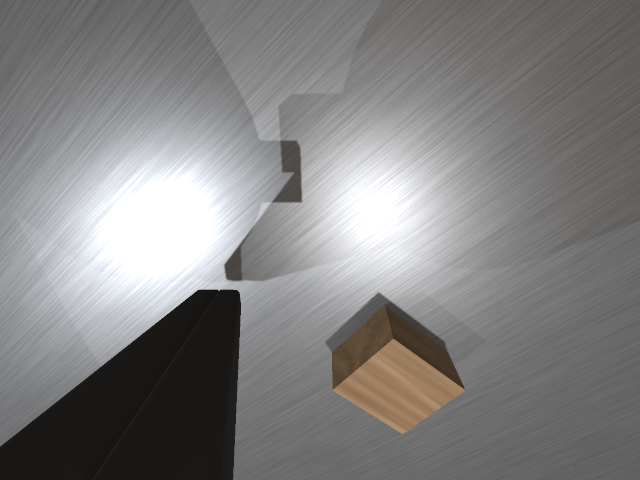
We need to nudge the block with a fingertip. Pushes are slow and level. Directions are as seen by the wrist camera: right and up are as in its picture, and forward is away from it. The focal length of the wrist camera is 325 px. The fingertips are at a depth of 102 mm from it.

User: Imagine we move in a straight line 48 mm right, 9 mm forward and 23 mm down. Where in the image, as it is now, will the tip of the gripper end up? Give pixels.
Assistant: (369, 359)

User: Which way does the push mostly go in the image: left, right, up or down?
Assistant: right

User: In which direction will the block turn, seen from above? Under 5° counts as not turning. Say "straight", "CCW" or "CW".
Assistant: straight
